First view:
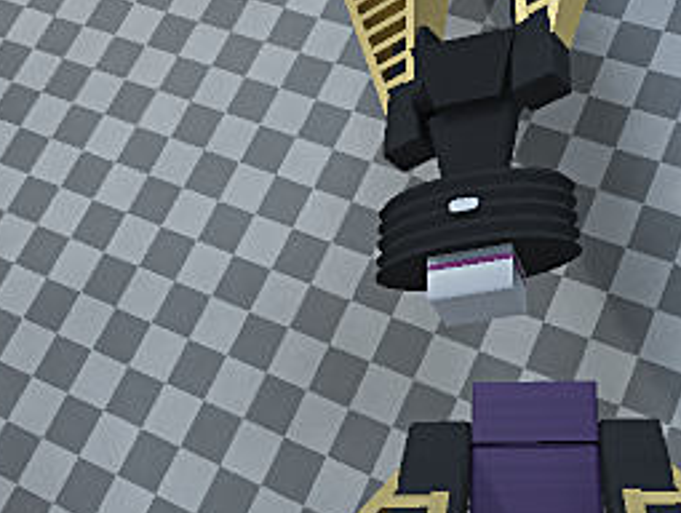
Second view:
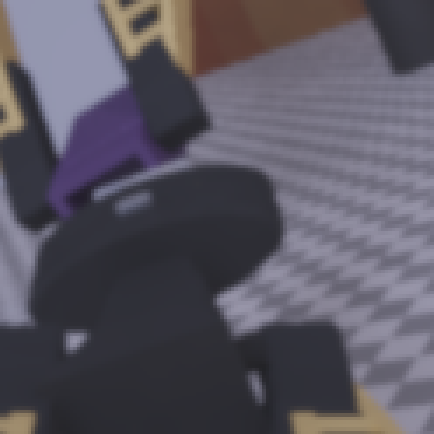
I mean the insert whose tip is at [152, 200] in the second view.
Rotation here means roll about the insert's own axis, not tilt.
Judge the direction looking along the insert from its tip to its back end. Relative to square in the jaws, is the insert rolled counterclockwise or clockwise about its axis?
Clockwise
